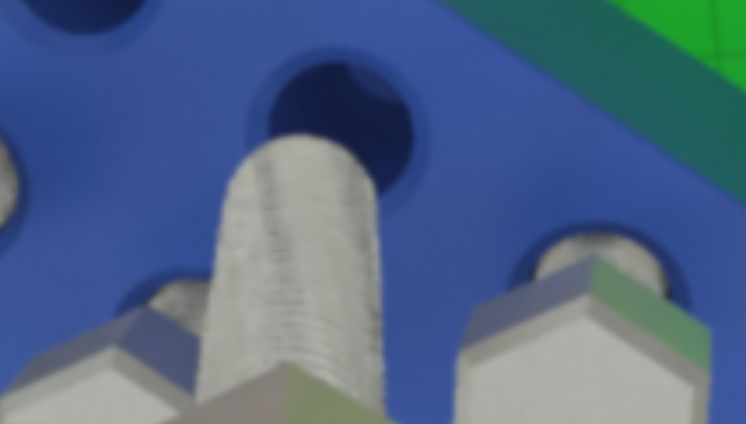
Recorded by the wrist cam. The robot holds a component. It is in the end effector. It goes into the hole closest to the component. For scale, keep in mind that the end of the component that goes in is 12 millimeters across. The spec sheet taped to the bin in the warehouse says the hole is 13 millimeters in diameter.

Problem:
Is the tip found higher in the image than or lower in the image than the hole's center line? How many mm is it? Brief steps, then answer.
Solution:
Tip at (301, 204), hole at (337, 138)
Gap along the axis ≈ 17.9 mm
Pushed straight in, it lands at (337, 148)
Its miss has a component of 9.2 px toward the bottom of the picture
Scale that way ≈ 11.19 px/mm
Offset = 9.2 / 11.19 = 0.8 mm
Final answer: lower, 0.8 mm
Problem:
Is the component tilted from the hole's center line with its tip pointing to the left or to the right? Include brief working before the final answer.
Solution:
Tip at (301, 204)
30 mm back along its center line: (293, 343)
If it were straight, that would be at (220, 327)
The difference has a component of 71.1 px to the right
At about 14.89 px/mm, that's 71.1 / 14.89 = 4.8 mm
Its back end leans asin(4.8 / 30) = 9° that way, so its tip points to the left
Final answer: left
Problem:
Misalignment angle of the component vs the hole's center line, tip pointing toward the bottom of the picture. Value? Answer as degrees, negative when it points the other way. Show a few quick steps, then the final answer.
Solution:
Tip at (301, 204)
30 mm back along its center line: (293, 343)
If it were straight, that would be at (220, 327)
The difference has a component of 14.9 px toward the bottom of the picture
At about 14.39 px/mm, that's 14.9 / 14.39 = 1.0 mm
Its back end leans asin(1.0 / 30) = 2° that way, so its tip points toward the top of the picture
Final answer: -2
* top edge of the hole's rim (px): (336, 65)
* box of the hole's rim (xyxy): [264, 65, 411, 211]
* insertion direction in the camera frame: [0.13, -0.22, 0.97]
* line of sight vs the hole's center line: 17 deg
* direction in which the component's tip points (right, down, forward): [-0.03, -0.26, 0.97]
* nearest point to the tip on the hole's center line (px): (300, 194)
